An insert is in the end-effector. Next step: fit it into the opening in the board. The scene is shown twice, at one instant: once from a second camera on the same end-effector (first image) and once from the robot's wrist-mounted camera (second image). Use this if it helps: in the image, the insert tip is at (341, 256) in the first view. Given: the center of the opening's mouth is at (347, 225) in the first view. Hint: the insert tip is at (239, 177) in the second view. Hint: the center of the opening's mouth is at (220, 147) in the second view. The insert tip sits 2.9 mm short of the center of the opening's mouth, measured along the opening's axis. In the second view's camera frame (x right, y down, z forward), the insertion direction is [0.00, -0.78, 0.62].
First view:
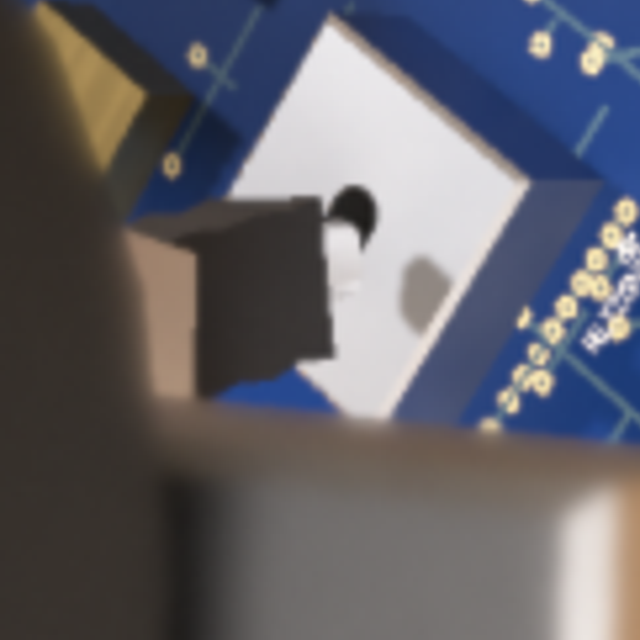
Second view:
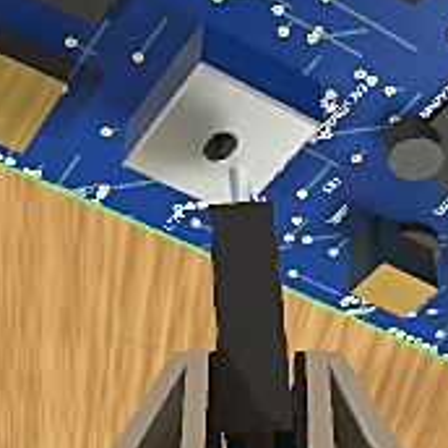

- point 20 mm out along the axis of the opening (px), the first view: (74, 235)
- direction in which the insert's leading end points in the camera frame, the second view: [-0.07, -0.86, 0.51]
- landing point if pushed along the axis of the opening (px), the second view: (239, 157)
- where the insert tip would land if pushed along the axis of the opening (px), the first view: (378, 255)
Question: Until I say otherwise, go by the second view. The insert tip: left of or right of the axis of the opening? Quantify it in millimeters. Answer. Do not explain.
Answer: right, 2 mm
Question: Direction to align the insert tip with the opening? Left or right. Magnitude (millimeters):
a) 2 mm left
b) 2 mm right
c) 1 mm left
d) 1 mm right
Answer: a
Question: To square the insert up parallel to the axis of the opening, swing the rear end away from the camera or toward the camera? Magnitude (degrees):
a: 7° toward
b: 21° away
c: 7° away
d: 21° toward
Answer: a
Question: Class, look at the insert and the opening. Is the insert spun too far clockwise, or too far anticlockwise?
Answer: anticlockwise
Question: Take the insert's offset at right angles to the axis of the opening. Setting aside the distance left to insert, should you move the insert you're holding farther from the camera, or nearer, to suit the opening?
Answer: Nearer
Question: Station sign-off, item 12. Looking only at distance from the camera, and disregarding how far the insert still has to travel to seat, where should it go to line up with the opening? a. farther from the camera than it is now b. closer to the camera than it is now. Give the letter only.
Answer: b
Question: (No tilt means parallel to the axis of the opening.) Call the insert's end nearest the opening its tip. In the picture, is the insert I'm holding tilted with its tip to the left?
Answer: Yes
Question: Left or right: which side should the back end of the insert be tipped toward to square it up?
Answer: Left
